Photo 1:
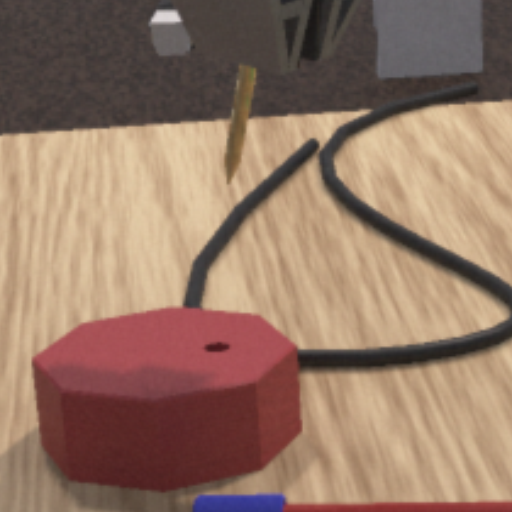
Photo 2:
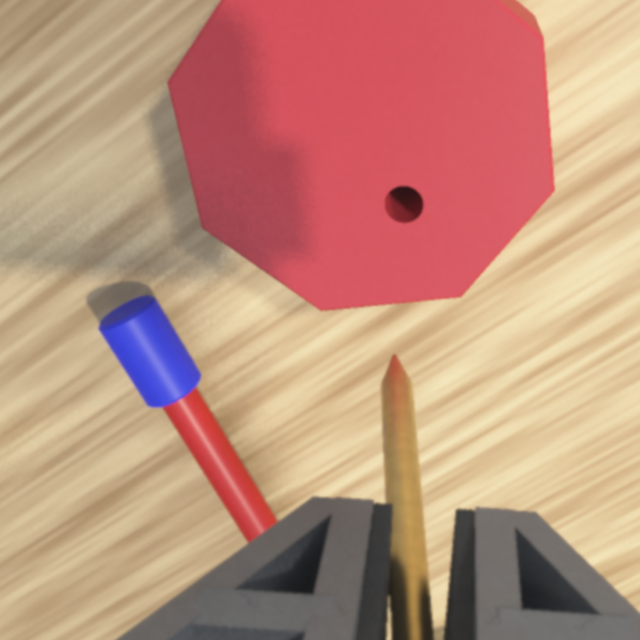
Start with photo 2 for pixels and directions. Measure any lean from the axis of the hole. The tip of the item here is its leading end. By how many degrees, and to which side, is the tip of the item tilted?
8.0° to the left
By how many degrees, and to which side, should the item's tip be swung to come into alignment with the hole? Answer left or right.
8.0 degrees, right
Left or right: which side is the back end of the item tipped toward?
Right
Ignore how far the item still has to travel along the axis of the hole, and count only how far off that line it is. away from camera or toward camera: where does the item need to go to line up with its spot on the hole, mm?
toward camera, 4.2 mm
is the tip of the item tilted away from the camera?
no
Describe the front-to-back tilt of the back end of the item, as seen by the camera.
Leaning away from the camera
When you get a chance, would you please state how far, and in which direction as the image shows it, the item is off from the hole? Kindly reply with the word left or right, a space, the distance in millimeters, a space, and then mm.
right 1.7 mm
